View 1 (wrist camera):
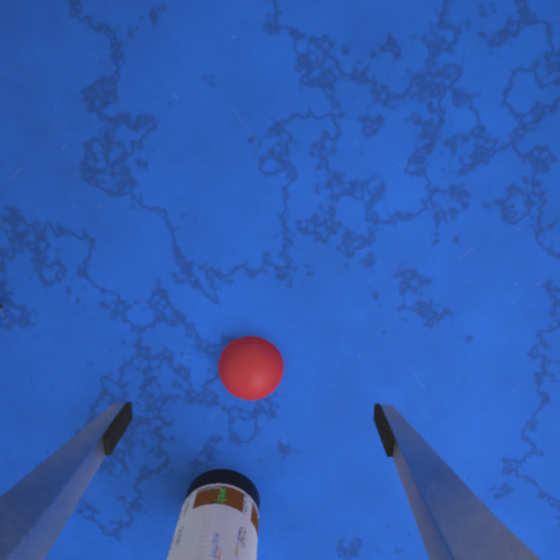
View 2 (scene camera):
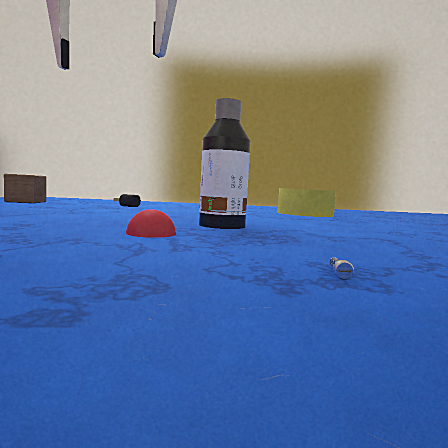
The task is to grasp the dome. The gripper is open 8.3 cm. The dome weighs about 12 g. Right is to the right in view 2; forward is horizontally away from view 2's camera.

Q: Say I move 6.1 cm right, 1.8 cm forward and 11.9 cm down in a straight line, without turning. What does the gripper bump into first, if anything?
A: The dome
